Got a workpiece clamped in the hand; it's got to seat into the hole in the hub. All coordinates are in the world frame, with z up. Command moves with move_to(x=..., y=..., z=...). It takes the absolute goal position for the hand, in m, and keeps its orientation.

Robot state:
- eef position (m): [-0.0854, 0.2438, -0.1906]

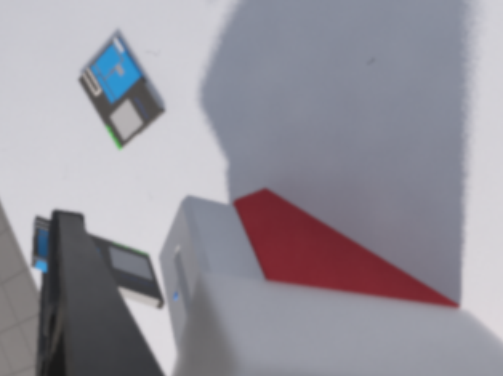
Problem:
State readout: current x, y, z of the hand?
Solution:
[-0.0854, 0.2438, -0.1906]
